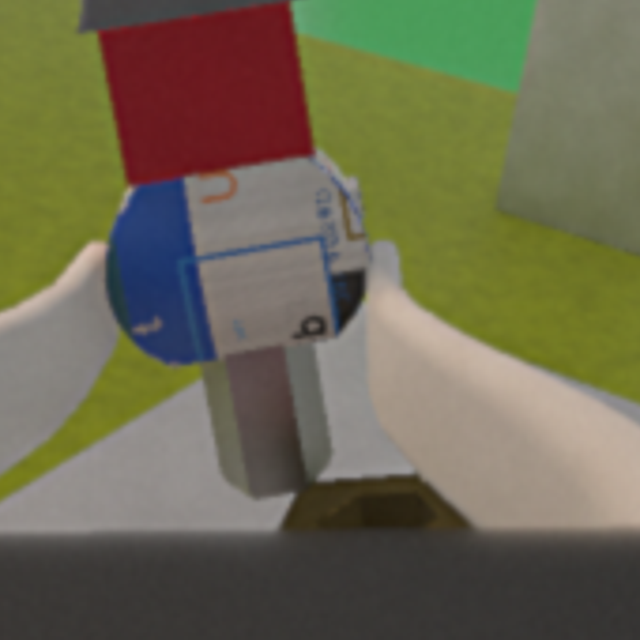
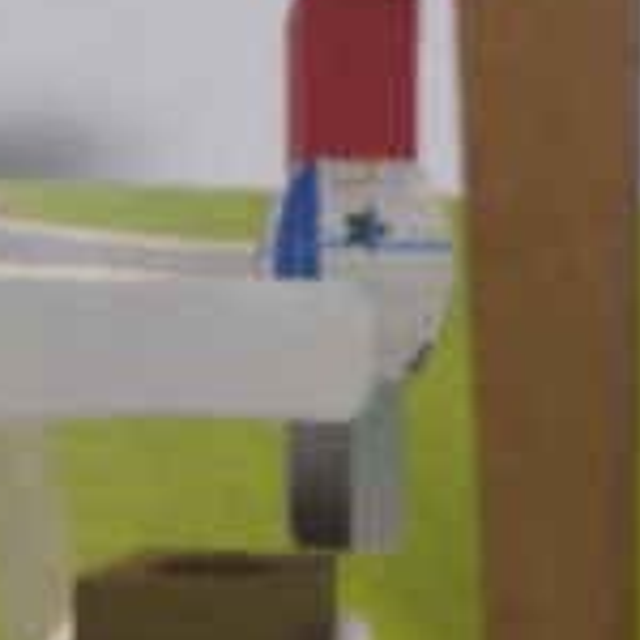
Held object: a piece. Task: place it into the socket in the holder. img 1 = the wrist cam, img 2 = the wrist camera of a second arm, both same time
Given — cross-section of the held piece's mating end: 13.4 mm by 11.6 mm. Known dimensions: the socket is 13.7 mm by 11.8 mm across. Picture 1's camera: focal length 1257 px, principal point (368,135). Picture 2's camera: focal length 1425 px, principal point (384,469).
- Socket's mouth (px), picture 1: (377,518)
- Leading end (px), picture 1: (279,475)
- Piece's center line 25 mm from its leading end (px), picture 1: (243,275)
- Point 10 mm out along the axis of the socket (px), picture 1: (361,432)
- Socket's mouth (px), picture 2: (213,565)
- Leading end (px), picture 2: (343,544)
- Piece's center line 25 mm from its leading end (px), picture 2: (346,303)
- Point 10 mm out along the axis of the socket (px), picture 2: (214,461)
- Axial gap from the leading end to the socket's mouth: 0.7 mm
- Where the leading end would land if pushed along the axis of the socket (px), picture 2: (343,551)
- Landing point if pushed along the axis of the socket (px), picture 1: (280,481)

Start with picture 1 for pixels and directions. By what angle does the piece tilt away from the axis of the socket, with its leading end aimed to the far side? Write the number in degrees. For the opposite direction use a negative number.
1

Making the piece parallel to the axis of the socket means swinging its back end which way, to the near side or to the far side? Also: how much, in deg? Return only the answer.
1° to the far side

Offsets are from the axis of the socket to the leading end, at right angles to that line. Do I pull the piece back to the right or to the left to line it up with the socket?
right

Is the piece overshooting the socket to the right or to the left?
left

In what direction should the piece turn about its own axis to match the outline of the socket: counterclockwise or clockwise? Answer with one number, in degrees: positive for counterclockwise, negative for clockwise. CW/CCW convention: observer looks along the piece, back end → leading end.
-16

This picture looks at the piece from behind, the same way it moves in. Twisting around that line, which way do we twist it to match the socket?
Clockwise.

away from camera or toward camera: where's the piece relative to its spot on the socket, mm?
away from camera, 14.0 mm

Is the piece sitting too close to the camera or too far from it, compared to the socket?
Too far
